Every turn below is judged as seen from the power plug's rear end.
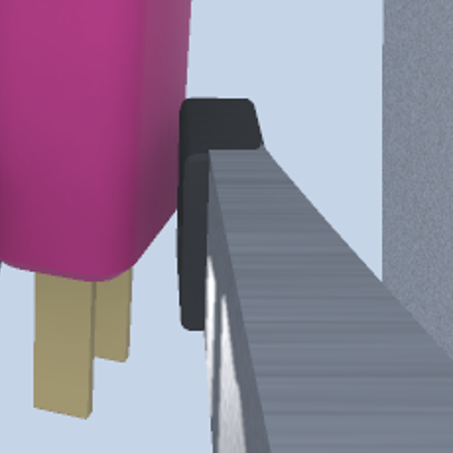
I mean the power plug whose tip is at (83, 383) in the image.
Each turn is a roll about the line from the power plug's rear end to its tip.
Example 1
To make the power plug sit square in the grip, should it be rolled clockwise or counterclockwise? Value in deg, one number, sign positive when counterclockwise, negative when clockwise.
+18

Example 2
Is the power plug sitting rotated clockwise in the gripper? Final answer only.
yes
